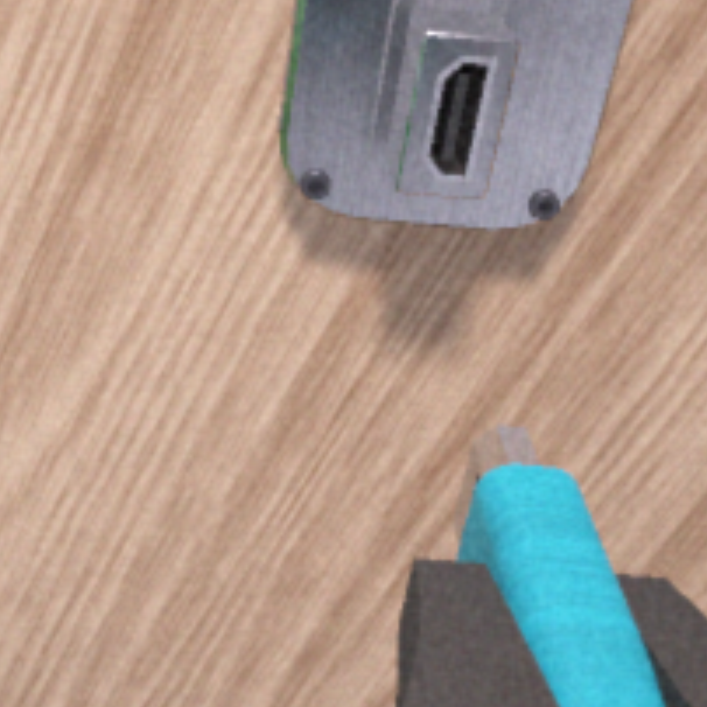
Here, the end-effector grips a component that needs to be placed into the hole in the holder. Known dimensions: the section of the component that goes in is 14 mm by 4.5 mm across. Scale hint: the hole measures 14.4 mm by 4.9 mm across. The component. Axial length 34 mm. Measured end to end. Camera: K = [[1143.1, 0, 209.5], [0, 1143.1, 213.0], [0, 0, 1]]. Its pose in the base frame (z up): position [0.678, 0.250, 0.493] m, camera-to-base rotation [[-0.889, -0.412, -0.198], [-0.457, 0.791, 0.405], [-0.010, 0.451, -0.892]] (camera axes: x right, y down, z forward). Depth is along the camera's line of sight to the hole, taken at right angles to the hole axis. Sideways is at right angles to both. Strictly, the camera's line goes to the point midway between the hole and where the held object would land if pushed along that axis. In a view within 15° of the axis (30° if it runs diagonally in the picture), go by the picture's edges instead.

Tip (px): [485, 483]
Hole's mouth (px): [456, 119]
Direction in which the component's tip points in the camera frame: [0.01, -0.46, 0.89]
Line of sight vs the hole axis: 25°
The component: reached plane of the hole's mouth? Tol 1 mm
No
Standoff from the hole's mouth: 43.0 mm
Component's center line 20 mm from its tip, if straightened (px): [537, 652]
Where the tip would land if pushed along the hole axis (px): [416, 260]
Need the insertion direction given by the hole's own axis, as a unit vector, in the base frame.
[0.00, 0.00, -1.00]
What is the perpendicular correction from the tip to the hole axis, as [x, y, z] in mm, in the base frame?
[5.9, -18.6, 0.0]
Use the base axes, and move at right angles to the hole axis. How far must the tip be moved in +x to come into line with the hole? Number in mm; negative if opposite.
5.9
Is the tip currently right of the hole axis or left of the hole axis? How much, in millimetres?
Left, 10.6 mm
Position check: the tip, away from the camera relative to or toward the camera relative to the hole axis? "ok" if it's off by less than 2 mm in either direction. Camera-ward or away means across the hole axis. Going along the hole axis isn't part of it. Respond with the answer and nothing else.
Away
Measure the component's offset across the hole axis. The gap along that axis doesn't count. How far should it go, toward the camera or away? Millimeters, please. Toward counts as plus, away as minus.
+16.4 mm
